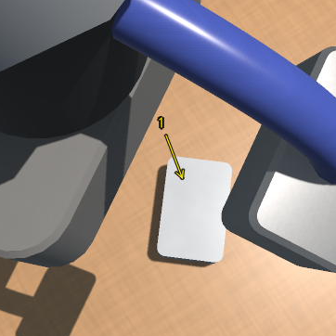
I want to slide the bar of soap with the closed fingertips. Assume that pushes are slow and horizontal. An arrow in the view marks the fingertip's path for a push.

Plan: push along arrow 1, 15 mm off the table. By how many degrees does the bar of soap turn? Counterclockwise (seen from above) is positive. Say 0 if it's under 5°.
0
